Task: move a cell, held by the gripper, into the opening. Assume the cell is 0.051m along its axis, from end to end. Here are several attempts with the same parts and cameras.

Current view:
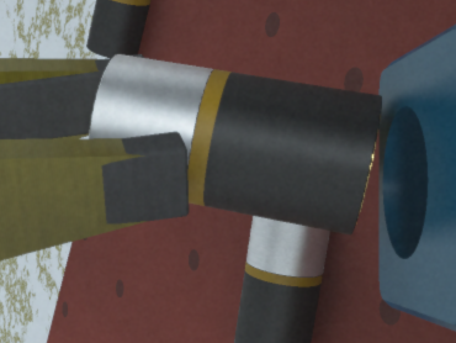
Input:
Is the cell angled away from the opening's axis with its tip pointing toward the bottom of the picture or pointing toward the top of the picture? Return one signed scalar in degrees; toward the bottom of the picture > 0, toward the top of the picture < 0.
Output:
11
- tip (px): (367, 166)
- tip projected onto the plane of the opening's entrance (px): (389, 166)

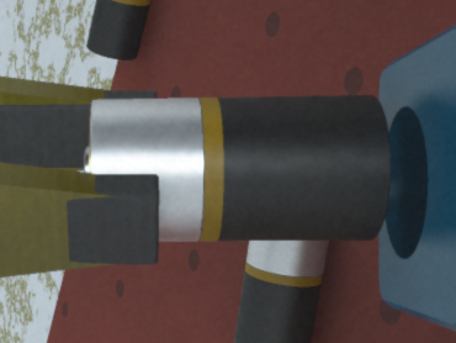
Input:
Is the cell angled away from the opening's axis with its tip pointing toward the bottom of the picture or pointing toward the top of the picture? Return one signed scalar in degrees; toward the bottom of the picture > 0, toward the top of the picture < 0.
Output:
0
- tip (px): (371, 167)
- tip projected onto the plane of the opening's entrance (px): (395, 167)

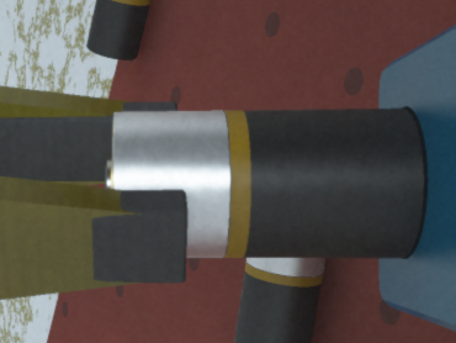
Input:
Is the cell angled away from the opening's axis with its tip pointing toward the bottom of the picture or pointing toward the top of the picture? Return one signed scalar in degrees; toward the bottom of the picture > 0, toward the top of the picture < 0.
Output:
0
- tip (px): (402, 183)
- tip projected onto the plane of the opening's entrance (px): (403, 183)

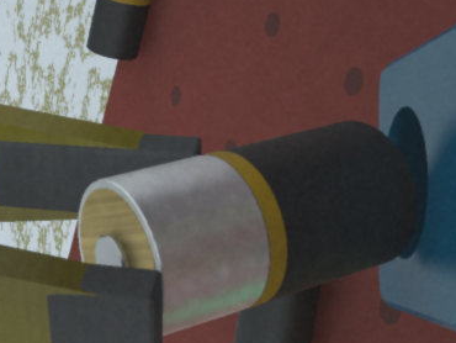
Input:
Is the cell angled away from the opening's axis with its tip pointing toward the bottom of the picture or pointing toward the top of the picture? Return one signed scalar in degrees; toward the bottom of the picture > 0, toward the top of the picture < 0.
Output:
-12
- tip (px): (360, 192)
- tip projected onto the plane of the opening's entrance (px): (399, 192)

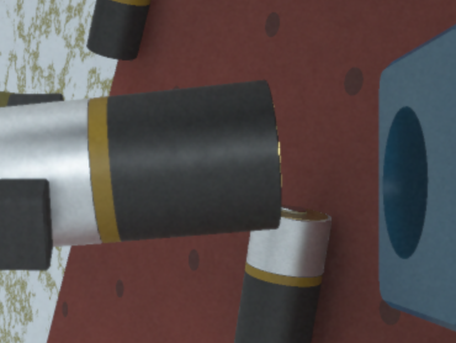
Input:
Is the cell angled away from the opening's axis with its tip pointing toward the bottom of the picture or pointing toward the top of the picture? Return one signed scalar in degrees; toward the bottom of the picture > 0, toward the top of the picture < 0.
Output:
-5
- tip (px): (272, 154)
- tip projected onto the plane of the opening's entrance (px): (406, 153)

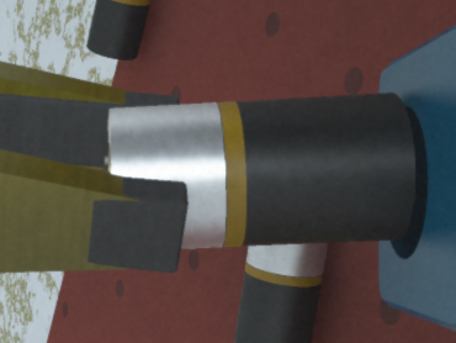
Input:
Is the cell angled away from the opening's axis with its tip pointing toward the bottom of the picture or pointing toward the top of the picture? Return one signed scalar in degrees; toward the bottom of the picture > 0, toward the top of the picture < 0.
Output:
-3
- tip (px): (394, 166)
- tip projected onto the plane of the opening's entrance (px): (398, 166)
